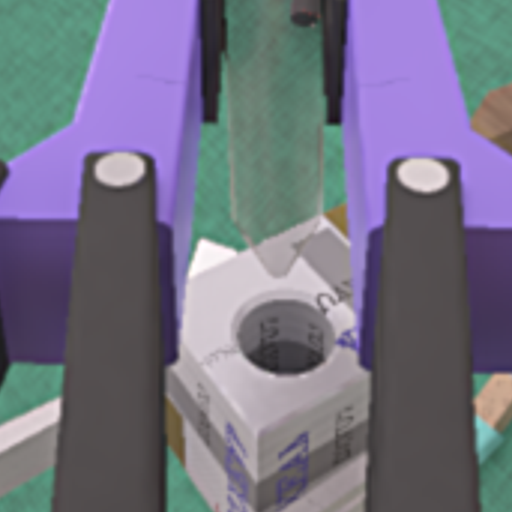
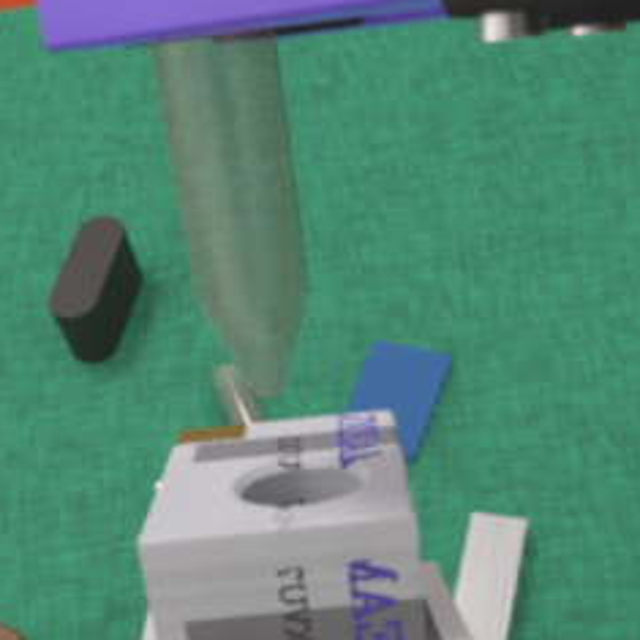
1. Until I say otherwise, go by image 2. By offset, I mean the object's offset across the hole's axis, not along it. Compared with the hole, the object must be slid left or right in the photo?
Right
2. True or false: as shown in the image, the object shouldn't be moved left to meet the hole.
True
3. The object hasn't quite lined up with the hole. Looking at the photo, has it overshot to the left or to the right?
It has overshot to the left.
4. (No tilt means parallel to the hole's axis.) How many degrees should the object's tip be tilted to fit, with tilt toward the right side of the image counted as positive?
-2°
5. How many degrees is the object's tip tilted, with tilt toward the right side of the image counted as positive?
2°
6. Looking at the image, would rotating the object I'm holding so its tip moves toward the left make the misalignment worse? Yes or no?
No
